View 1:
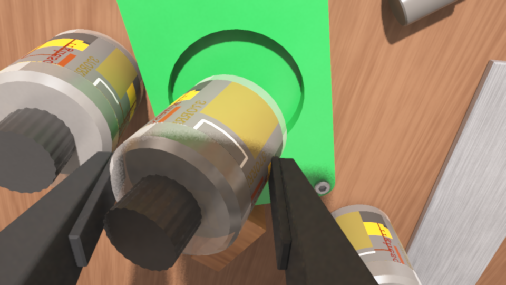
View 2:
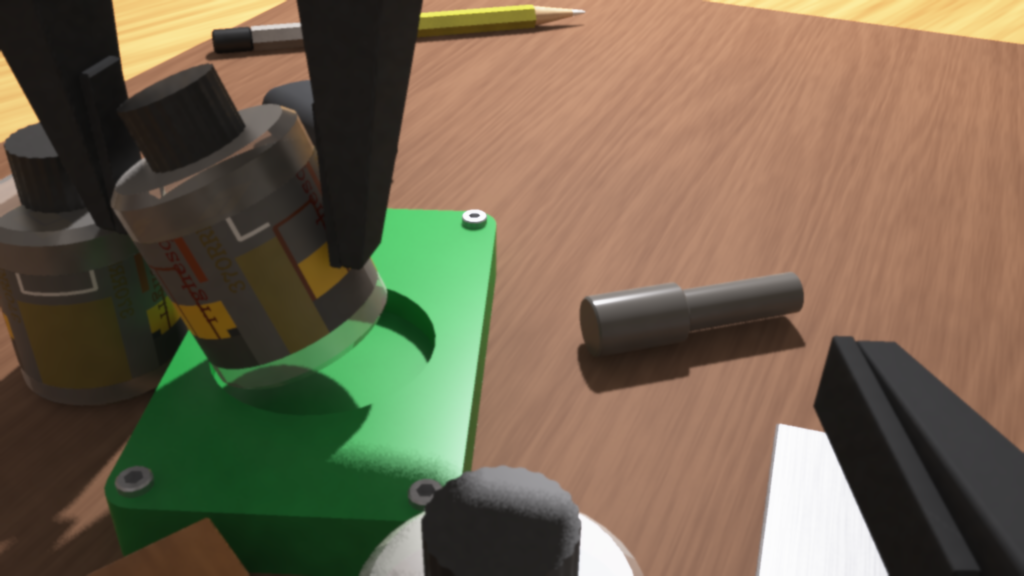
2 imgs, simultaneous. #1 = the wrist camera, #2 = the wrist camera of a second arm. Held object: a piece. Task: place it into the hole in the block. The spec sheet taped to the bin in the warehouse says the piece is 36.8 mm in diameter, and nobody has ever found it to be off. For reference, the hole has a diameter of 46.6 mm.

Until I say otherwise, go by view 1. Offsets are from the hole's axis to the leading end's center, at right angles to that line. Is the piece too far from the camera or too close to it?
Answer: Too far from the camera, by 7 mm.

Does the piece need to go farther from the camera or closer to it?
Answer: Closer to the camera, by 7 mm.

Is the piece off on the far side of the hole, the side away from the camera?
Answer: Yes

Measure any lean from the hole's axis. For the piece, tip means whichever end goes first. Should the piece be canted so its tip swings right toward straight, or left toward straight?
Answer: Left

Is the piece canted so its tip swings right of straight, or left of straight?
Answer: Right

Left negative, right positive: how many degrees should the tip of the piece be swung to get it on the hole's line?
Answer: -22°
